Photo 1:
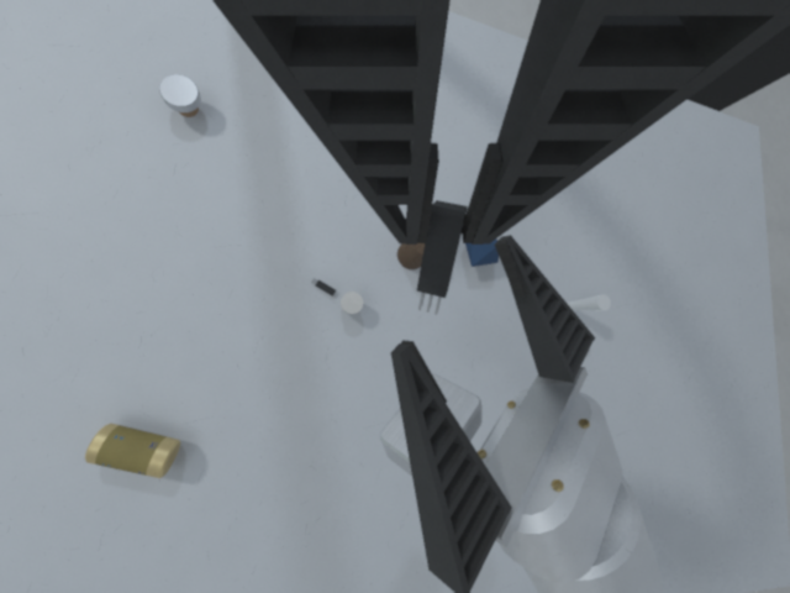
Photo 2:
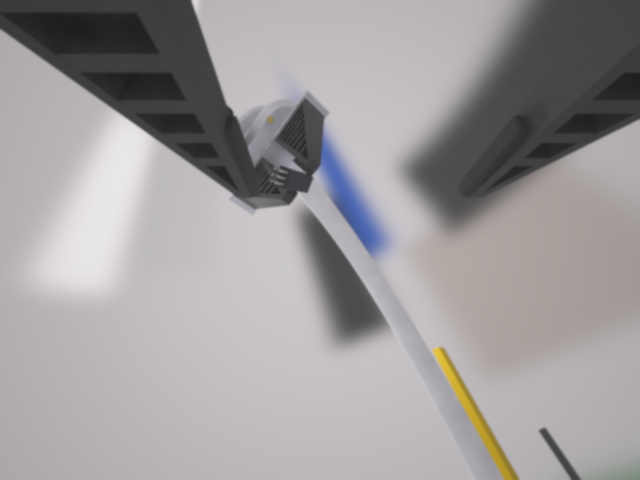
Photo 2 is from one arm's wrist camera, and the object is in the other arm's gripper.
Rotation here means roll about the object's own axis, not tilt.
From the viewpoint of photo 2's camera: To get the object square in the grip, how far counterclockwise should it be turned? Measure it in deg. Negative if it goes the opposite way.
-16

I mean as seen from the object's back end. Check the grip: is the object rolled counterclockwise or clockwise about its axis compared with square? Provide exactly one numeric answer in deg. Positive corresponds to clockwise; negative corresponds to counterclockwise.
16
